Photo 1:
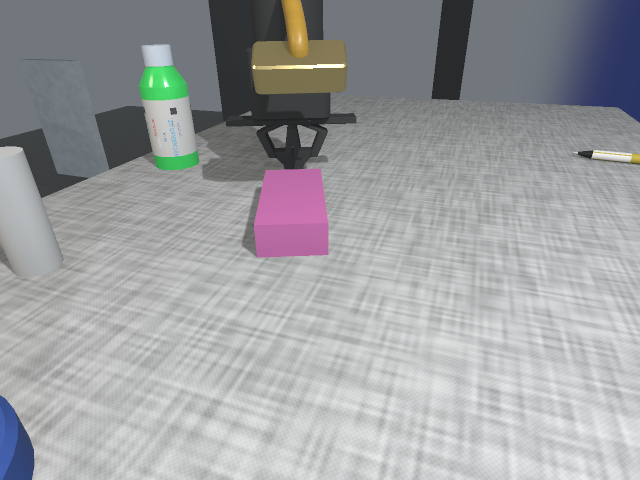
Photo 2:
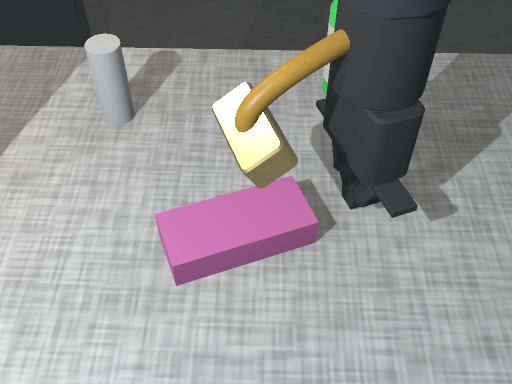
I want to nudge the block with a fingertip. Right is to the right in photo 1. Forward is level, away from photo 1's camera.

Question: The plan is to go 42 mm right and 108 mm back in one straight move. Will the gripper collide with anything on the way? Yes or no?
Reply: Yes
